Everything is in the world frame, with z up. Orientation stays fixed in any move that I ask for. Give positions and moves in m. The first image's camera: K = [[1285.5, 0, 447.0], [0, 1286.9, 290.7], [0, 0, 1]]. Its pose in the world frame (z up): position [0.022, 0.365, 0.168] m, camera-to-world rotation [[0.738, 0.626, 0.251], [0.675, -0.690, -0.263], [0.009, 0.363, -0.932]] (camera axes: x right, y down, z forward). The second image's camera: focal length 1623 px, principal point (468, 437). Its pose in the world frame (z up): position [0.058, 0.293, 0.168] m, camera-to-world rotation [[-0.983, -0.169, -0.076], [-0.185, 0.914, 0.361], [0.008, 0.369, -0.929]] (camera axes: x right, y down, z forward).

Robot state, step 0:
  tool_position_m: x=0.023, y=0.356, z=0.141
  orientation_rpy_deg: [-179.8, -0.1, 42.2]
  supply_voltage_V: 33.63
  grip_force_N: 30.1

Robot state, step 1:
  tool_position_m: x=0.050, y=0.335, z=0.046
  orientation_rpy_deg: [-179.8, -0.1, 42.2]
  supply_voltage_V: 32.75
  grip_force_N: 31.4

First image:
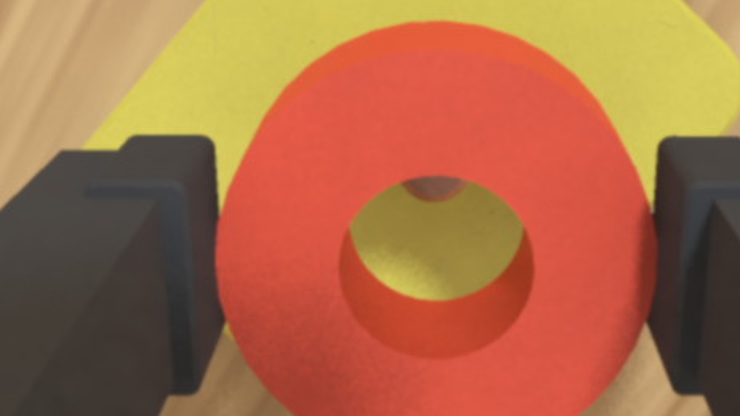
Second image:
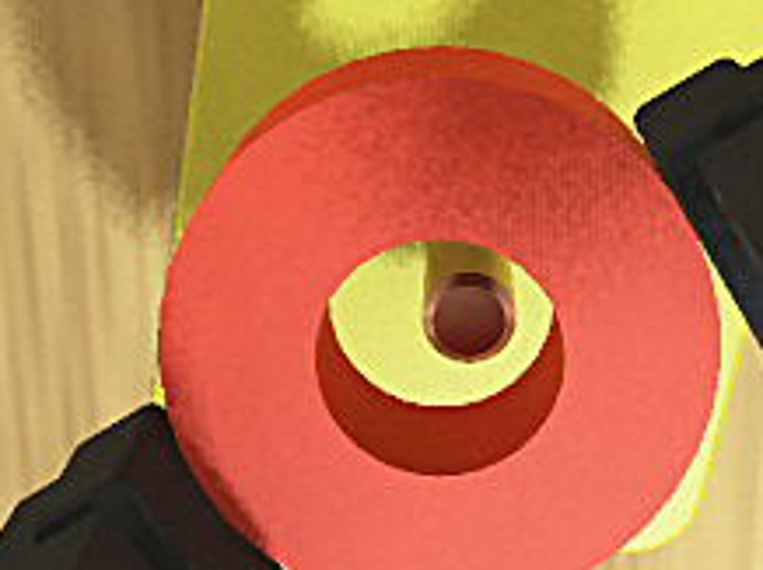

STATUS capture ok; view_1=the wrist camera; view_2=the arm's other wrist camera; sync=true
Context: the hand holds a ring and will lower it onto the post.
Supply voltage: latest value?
32.75 V

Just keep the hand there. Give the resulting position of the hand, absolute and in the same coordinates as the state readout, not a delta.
x=0.050, y=0.335, z=0.046

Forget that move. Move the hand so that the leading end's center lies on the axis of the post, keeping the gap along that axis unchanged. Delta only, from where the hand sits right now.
x=-0.003, y=0.003, z=0.000

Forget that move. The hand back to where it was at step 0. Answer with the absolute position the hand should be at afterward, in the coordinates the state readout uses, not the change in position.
x=0.023, y=0.356, z=0.141
